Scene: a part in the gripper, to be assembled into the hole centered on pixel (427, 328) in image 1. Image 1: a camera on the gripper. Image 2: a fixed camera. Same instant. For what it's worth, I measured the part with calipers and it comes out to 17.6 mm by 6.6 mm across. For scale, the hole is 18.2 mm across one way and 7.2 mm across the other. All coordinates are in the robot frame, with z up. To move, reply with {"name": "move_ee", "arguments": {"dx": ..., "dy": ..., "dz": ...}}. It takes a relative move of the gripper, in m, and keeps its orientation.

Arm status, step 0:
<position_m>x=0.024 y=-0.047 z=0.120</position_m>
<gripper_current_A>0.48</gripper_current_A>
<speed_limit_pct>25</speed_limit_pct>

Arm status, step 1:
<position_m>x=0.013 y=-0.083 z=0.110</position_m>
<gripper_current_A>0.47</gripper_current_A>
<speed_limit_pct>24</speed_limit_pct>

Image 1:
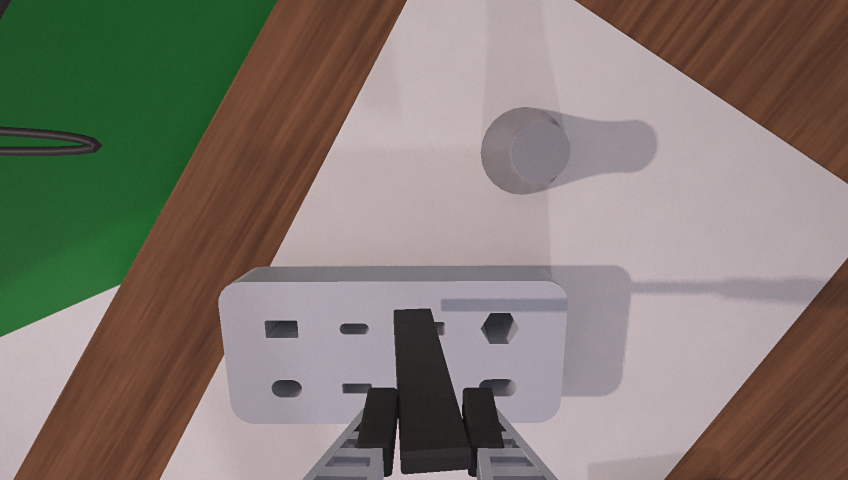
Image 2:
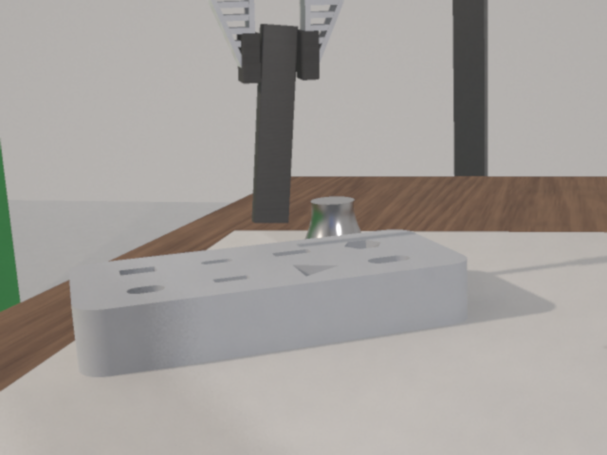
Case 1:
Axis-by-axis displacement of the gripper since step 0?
x=-0.011 y=-0.036 z=-0.010

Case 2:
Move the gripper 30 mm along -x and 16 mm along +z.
{"name": "move_ee", "arguments": {"dx": -0.030, "dy": 0.000, "dz": 0.016}}
